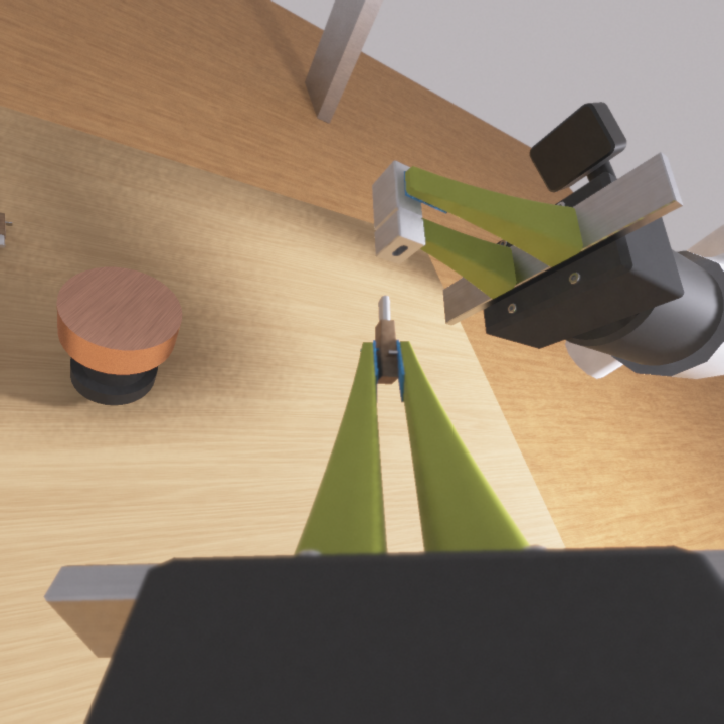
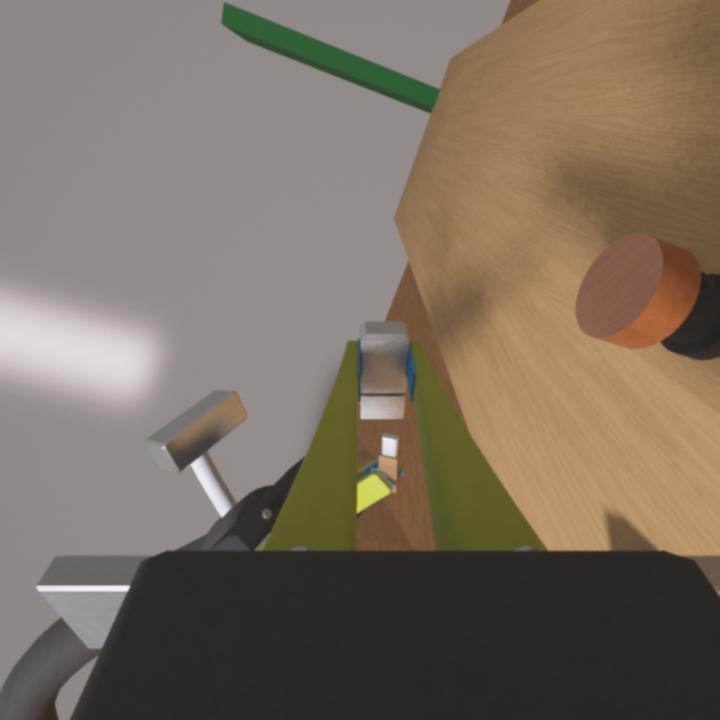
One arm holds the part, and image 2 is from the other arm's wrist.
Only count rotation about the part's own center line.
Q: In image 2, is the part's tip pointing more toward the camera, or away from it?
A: toward

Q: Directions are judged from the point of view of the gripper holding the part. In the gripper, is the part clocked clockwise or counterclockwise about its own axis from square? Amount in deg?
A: 14° clockwise
